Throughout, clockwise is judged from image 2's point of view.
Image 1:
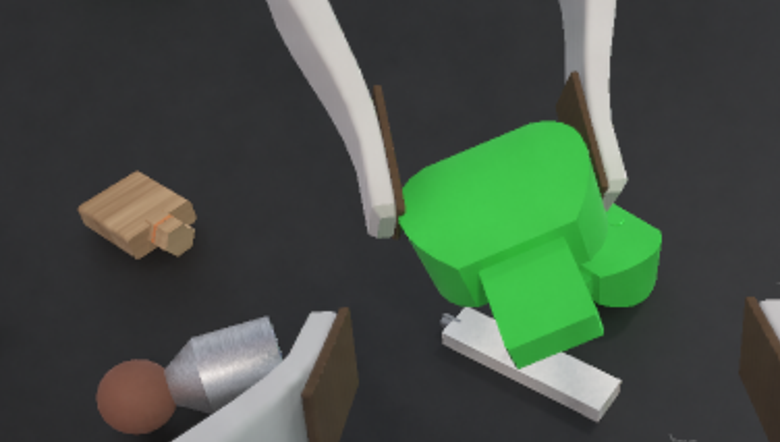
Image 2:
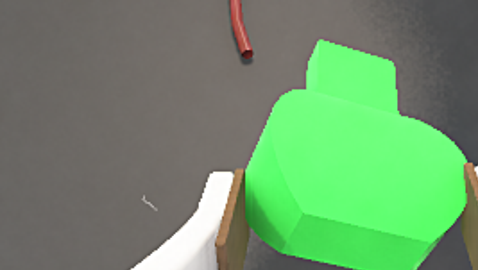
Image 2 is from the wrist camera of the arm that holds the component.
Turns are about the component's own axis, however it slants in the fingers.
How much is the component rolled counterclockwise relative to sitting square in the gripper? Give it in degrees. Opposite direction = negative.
-22

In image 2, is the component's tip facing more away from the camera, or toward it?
Away

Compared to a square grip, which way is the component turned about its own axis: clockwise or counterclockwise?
Clockwise
